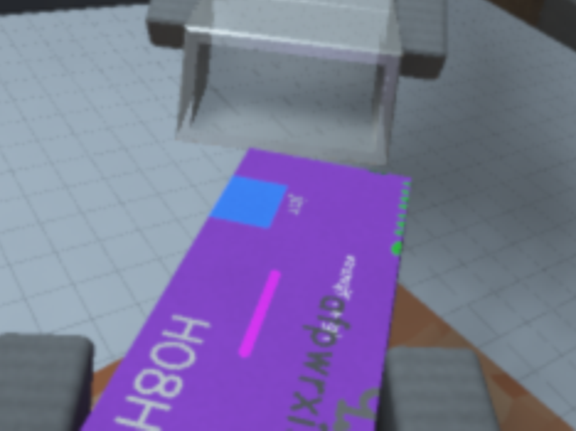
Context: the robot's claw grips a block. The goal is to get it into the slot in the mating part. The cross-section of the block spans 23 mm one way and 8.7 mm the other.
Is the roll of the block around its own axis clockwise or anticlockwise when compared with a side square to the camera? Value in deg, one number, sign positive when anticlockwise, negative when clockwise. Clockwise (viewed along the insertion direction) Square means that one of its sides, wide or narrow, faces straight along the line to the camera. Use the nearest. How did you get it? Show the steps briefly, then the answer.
Across its tip, its midline runs from [250, 175] to [404, 205]
Square to the camera, that would run from [254, 160] to [400, 221]
So it's rolled about 12° anticlockwise
Final answer: 12

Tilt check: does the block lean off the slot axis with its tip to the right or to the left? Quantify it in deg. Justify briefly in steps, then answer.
Tip at [326, 190]
30 mm back along its center line: [277, 330]
If it were straight, that would be at [318, 353]
The difference has a component of 43.6 px to the left
At about 9.55 px/mm, that's 43.6 / 9.55 = 4.6 mm
Its rear end leans asin(4.6 / 30) = 9° that way, so its tip points to the right
Final answer: right, 9°

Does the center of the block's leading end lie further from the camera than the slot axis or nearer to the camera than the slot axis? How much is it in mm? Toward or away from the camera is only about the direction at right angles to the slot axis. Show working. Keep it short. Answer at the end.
Tip at [326, 190], slot at [287, 98]
Gap along the axis ≈ 11.0 mm
Pushed straight in, it lands at [328, 149]
Its miss has a component of 46.9 px further from the camera
Scale that way ≈ 6.11 px/mm
Offset = 46.9 / 6.11 = 7.7 mm
Final answer: further, 7.7 mm

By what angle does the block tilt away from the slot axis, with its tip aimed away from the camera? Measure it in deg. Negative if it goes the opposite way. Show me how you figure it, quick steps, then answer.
If it were straight, the block would be seen about 32° from end-on
It's seen about 29° from end-on
Its rear end leans 32 - 29 = 3° nearer to the camera, so its tip points further from the camera
Final answer: 3
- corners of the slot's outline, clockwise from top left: [198, 42], [386, 65], [374, 152], [190, 129]
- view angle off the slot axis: 26°
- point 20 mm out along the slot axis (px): [275, 169]
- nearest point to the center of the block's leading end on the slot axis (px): [281, 134]
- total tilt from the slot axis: 9°
